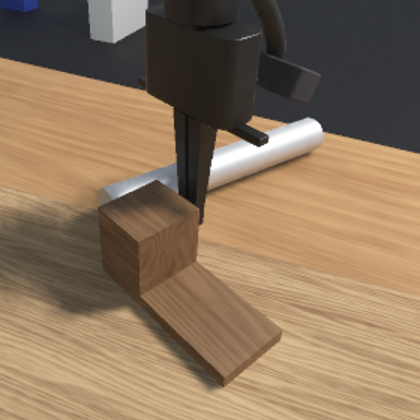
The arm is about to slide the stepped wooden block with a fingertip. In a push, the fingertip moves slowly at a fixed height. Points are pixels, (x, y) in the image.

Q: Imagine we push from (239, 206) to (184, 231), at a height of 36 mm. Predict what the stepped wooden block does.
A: It slides along with almost no turn.
